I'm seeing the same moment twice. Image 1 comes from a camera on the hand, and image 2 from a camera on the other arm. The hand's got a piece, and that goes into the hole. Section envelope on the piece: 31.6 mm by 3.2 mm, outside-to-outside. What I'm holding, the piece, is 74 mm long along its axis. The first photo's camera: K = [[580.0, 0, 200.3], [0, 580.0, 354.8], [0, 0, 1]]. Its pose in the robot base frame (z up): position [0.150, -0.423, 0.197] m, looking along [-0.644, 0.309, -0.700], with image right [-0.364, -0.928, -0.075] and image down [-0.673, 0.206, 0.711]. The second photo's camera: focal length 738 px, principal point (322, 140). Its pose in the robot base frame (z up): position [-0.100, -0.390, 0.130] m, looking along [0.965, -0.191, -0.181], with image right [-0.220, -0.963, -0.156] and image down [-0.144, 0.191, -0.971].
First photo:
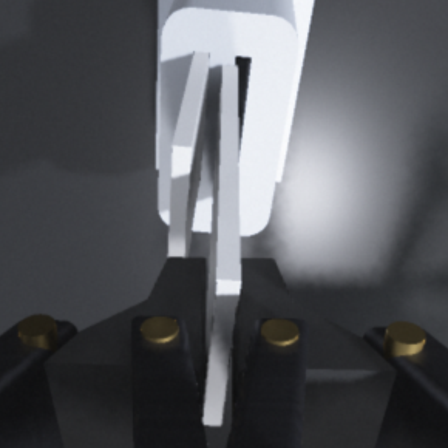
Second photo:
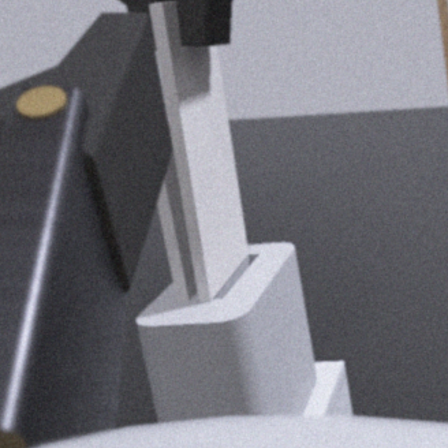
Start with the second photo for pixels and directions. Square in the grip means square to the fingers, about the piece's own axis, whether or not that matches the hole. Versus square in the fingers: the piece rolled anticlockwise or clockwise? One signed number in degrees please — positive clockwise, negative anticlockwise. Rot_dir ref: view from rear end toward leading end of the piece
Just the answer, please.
3.7
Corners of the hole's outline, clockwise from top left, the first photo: (235, 55), (252, 57), (235, 189), (221, 188)
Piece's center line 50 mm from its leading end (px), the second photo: (196, 95)
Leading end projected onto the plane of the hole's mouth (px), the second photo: (225, 277)
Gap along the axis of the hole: 0.4 mm
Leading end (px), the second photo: (225, 276)
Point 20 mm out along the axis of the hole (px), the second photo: (223, 205)
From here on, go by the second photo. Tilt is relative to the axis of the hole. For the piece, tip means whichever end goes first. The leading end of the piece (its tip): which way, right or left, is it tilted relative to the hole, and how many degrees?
Left, 1.7°
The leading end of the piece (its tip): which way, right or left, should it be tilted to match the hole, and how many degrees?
Right, 1.7°
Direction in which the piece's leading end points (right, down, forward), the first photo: [0.04, -0.72, 0.69]
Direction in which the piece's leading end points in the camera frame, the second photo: [0.12, 0.97, 0.20]
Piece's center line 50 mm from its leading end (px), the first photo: (221, 263)
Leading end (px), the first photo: (223, 134)
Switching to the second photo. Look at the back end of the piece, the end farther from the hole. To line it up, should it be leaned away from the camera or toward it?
Away
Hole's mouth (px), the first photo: (235, 128)
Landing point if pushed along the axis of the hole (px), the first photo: (224, 133)
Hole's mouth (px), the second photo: (236, 274)
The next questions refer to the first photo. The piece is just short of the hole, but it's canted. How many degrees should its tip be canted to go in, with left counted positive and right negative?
-2.2°
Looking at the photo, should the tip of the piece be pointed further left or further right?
It should be pointed further right.
